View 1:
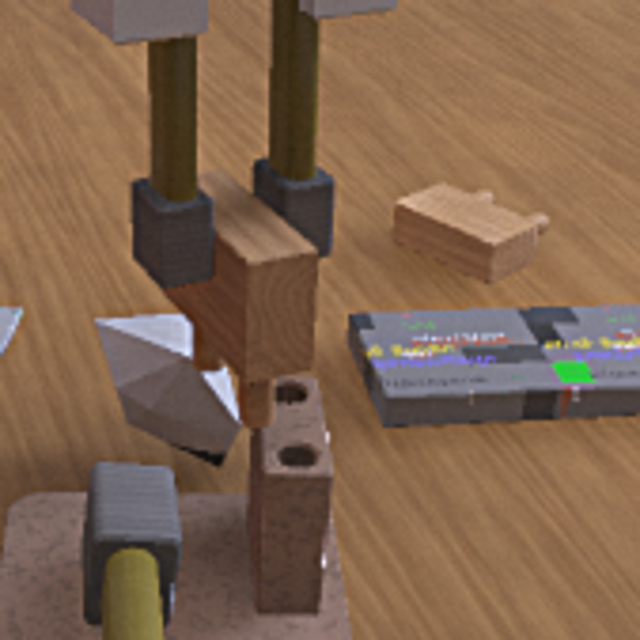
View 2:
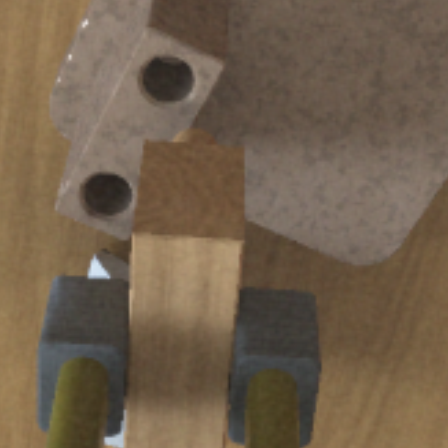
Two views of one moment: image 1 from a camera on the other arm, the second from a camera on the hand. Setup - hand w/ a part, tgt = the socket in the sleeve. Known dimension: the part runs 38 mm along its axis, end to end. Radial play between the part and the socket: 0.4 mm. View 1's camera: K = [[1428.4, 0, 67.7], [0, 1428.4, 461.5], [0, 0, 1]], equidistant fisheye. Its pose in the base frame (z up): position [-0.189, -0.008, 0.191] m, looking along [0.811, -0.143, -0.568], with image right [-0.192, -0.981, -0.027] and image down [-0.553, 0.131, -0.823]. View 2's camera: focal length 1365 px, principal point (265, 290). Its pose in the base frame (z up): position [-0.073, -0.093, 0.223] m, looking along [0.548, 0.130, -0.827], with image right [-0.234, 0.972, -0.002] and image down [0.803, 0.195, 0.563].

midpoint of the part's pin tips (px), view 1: (231, 393)
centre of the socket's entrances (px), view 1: (292, 422)
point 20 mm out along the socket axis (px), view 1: (298, 330)
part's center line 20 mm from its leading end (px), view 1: (233, 301)
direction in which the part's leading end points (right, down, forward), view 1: [0.04, 0.82, 0.57]
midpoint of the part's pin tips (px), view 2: (190, 209)
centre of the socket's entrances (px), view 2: (137, 140)
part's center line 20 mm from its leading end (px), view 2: (185, 284)
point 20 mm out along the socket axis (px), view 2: (125, 209)
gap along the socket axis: 3 mm
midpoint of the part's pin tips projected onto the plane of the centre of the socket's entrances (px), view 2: (191, 199)
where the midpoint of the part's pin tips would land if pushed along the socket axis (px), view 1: (230, 406)
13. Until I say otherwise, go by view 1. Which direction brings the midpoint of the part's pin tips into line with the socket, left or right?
right
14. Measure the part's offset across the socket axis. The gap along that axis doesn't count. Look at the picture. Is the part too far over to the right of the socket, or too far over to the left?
left
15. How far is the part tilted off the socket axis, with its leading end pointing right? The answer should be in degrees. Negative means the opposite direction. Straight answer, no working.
1
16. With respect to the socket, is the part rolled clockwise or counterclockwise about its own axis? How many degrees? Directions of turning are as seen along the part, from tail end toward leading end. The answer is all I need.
counterclockwise, 22 degrees
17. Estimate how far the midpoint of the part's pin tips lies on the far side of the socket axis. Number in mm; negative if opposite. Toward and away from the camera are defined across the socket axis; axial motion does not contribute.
4
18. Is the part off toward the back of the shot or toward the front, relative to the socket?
Toward the back
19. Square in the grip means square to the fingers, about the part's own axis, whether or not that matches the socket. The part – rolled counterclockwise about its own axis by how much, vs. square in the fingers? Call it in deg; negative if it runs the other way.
0
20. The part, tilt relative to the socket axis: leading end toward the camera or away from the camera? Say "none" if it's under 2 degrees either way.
none
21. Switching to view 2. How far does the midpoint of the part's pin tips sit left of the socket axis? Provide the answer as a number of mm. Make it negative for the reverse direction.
-9
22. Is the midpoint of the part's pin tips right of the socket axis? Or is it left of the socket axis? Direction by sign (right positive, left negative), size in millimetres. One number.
9
